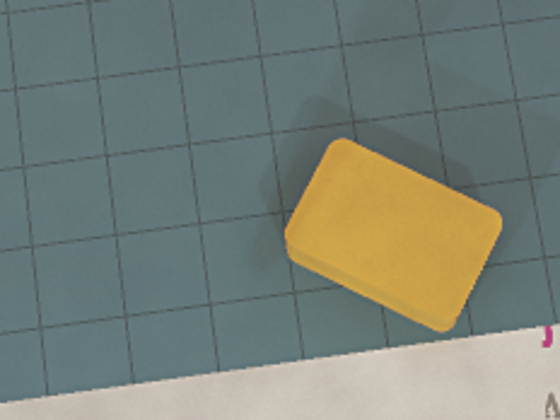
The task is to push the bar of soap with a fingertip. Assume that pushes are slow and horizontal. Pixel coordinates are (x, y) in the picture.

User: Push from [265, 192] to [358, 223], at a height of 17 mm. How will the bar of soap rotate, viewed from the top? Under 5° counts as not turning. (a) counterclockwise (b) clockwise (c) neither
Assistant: c
